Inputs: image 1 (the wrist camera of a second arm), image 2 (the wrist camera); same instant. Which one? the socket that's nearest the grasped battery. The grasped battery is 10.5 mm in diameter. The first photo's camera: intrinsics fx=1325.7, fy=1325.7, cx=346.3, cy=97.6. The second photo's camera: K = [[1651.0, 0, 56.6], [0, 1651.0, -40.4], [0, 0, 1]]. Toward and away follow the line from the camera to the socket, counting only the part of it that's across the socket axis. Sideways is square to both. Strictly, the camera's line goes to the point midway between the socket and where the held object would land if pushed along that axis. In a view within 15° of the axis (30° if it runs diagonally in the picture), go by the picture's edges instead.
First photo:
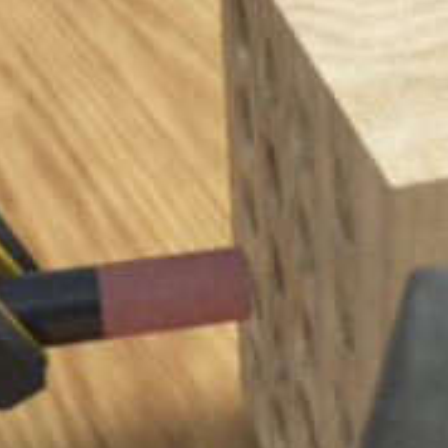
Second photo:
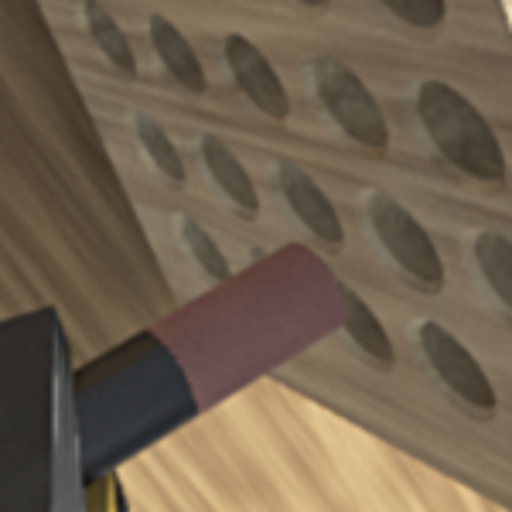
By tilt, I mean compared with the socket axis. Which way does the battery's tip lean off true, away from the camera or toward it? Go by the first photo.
Toward

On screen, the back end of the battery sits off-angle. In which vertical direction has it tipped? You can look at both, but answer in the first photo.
Up

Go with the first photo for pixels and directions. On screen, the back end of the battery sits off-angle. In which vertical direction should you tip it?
Down

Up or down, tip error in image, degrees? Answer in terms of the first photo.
Down 3°

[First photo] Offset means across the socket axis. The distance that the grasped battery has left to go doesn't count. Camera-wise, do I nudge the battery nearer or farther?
nearer

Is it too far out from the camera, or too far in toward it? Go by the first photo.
Too far out from the camera, 1.9 mm.

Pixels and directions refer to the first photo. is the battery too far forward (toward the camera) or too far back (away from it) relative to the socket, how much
too far back, 1.9 mm

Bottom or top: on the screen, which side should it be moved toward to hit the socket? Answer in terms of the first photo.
top

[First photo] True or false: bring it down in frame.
False

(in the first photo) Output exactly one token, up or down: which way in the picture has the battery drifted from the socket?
down
